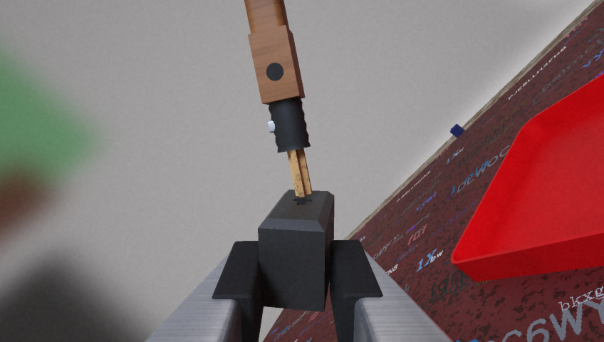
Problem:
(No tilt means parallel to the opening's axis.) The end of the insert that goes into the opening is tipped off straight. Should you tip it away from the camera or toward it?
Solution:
away

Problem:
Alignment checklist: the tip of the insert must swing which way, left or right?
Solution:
left

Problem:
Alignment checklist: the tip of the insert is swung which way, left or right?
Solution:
right

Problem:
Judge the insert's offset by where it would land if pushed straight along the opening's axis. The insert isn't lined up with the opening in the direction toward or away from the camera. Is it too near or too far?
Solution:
Too far

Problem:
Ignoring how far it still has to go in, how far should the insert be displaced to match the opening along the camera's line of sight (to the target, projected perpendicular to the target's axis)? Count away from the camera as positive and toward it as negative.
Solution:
-3.5 mm
